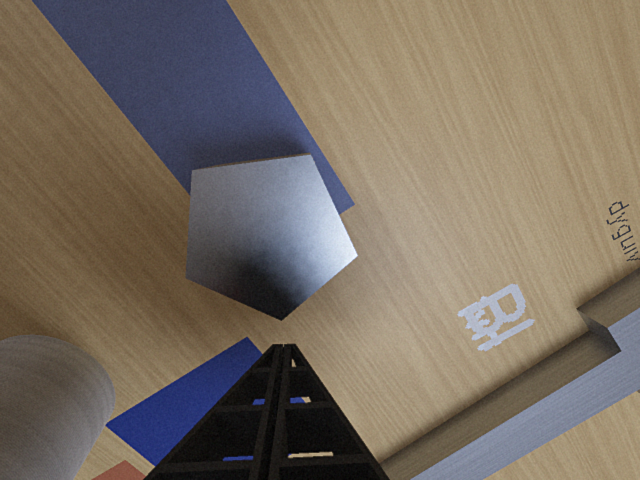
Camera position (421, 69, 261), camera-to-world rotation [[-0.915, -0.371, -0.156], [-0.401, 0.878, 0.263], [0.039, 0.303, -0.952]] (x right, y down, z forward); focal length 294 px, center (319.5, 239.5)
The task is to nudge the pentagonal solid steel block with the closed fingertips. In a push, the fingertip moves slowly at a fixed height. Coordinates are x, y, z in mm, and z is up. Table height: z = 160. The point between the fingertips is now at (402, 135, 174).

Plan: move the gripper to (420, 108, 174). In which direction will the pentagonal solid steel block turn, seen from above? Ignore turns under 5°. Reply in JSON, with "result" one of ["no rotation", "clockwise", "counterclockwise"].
{"result": "no rotation"}

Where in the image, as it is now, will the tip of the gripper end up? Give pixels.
(263, 264)

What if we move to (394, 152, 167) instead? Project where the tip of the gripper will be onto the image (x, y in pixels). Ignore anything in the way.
(288, 376)

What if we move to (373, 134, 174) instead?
(361, 372)

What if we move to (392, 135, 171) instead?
(309, 352)

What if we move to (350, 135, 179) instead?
(418, 403)

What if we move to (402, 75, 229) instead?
(436, 257)
